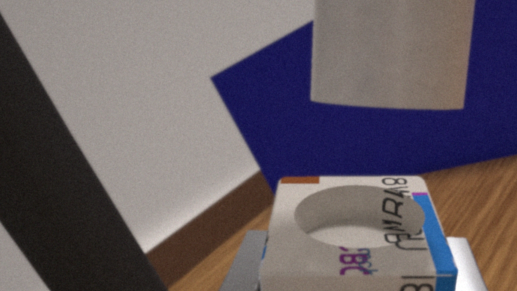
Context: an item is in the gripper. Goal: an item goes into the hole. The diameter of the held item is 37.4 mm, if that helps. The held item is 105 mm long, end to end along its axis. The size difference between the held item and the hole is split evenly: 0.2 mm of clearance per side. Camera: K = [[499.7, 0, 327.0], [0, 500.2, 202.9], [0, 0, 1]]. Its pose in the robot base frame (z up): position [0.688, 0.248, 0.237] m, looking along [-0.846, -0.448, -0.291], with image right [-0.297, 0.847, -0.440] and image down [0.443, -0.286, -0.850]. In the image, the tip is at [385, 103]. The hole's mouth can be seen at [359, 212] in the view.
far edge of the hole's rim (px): [361, 185]
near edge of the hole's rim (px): [356, 247]
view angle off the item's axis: 87°
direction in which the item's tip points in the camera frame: [-0.04, 0.97, 0.25]
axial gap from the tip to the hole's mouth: 33.9 mm
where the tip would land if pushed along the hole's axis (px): [380, 222]
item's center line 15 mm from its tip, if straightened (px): [388, 40]

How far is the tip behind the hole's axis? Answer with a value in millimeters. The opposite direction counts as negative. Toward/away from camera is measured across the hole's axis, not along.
-4.9

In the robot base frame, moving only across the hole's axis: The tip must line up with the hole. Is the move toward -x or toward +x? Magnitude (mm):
3.5 mm -x

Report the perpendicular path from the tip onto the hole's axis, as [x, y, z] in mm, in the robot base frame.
[-3.5, -6.3, 3.2]

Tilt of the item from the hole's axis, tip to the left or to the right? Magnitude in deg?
2° left

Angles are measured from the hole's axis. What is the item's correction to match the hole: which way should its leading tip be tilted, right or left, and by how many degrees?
Right, 2 degrees

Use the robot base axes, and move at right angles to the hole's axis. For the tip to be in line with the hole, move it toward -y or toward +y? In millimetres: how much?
6.3 mm -y

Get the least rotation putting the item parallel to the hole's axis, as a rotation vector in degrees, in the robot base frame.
[-1, 12, -6]

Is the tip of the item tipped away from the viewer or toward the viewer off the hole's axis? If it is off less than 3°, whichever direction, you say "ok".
toward

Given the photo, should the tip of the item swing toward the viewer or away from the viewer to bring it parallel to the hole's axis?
away
